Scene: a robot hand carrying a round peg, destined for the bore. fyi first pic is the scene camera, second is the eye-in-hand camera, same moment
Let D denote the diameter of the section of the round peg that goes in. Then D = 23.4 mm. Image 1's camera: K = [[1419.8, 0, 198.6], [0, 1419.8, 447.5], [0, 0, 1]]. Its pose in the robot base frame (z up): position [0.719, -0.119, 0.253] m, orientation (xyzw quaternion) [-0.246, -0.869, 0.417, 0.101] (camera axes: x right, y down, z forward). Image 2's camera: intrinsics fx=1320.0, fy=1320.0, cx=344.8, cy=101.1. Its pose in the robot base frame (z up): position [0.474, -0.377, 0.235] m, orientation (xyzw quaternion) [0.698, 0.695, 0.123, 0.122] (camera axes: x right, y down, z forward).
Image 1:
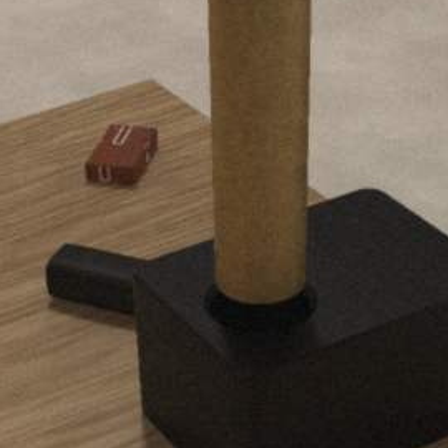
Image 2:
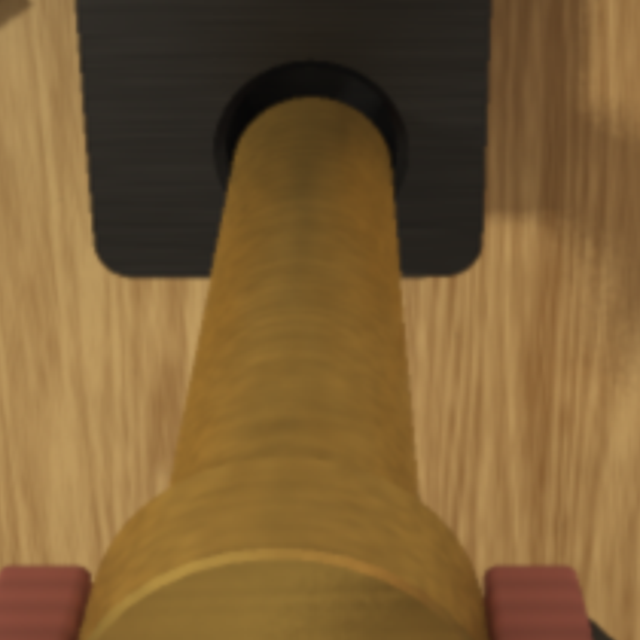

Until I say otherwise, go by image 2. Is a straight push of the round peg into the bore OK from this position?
Yes. It's lined up and straight, so slide it straight in.
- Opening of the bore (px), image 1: [260, 300]
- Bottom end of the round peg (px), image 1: [260, 278]
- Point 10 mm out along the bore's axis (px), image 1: [260, 268]
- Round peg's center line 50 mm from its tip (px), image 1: [259, 99]
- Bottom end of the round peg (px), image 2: [312, 171]
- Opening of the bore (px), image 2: [311, 153]
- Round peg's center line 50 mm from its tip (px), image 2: [302, 344]
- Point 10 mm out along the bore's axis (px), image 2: [309, 178]
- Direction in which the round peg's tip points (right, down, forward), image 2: [0.00, -0.34, 0.94]
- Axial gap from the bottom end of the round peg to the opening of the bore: 7.0 mm
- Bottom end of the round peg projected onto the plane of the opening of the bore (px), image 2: [313, 153]
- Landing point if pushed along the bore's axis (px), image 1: [260, 301]
